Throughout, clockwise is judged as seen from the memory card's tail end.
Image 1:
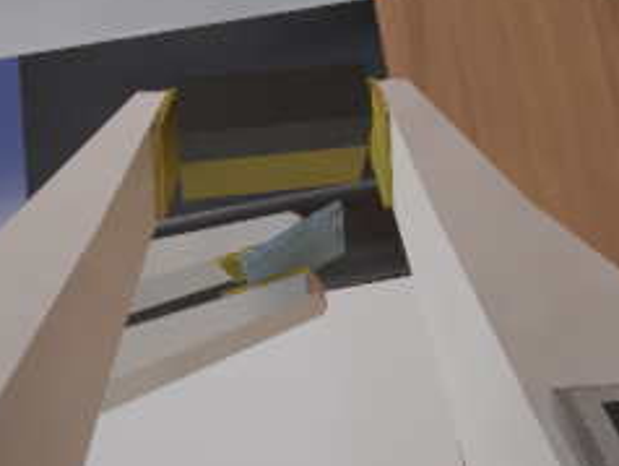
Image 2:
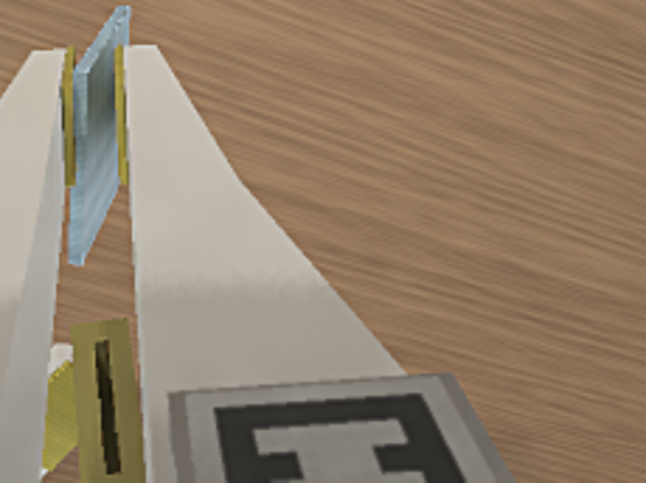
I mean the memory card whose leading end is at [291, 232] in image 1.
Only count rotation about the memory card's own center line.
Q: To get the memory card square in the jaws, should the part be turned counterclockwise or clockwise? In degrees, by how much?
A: Counterclockwise, 17°

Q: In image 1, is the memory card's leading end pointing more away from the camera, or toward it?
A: Toward
